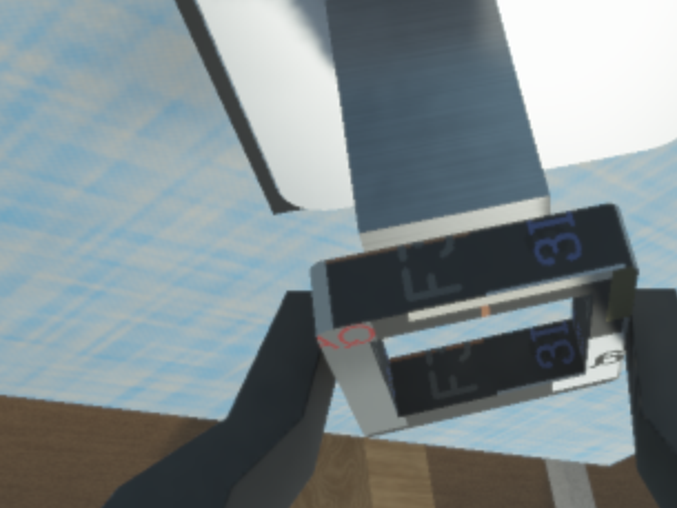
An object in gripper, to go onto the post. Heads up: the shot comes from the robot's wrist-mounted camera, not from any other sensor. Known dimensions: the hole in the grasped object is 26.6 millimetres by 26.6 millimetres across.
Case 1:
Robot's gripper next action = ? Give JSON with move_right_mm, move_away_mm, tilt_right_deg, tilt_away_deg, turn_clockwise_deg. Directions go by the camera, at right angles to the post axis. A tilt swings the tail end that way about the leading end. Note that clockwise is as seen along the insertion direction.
{"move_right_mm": -0.7, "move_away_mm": 0.4, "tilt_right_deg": 0, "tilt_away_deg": 0, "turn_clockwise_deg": 0}
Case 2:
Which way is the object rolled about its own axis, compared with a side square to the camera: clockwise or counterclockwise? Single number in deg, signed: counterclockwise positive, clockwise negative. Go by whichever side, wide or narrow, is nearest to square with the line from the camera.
-1.9
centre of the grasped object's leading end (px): [476, 298]
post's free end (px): [462, 258]
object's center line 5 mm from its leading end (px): [483, 332]
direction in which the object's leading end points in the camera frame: [-0.24, -0.81, 0.53]
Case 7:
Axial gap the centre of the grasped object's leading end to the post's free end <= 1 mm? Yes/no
no
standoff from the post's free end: 6.3 mm
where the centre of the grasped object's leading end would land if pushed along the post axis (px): [467, 256]
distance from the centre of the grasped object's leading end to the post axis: 0.8 mm
